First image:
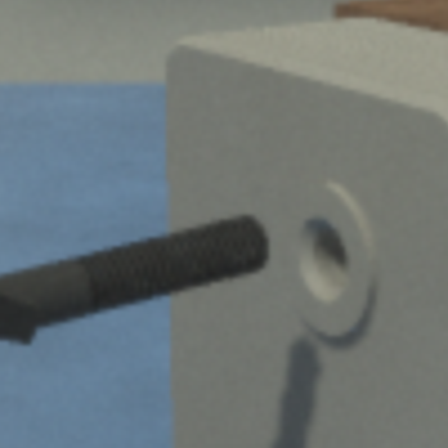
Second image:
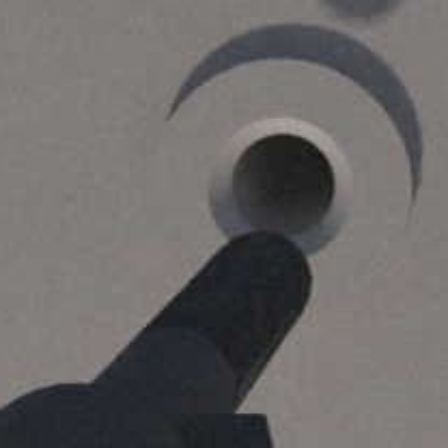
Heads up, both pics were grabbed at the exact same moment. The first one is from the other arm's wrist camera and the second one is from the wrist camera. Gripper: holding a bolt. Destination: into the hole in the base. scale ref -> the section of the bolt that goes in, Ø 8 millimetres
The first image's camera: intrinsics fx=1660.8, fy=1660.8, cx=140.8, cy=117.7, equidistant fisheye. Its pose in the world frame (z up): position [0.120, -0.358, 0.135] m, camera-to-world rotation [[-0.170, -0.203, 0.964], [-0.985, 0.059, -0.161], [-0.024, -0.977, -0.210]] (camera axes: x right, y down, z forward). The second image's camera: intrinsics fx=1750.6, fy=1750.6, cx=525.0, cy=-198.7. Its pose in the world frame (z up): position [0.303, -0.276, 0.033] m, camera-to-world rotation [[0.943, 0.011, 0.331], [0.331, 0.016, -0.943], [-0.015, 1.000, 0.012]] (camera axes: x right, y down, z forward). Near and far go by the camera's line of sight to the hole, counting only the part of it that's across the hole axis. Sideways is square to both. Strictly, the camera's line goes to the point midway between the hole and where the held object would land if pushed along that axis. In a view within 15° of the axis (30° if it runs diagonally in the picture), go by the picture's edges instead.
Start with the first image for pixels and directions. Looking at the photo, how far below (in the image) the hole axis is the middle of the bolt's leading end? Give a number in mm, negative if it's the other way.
-4
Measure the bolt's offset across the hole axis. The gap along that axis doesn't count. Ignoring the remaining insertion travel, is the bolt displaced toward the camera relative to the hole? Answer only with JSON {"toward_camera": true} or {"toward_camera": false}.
{"toward_camera": true}
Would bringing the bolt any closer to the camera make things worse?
Yes
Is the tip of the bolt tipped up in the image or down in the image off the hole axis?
Up
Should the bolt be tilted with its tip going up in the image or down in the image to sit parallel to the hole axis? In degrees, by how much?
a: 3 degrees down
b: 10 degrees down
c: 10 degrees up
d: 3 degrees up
a
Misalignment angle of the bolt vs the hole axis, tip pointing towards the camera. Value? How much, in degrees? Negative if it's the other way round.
-2
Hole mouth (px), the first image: x=322, y=259
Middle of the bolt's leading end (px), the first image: x=253, y=242
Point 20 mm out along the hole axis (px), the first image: x=199, y=284
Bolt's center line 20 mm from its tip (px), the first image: x=127, y=275
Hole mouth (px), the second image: x=280, y=190
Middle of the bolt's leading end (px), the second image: x=262, y=280
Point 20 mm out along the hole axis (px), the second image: x=240, y=255
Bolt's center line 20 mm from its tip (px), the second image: x=201, y=355
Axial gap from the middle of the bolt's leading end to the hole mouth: 11 mm
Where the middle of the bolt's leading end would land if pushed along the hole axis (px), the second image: x=282, y=241
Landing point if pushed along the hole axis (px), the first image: x=321, y=229
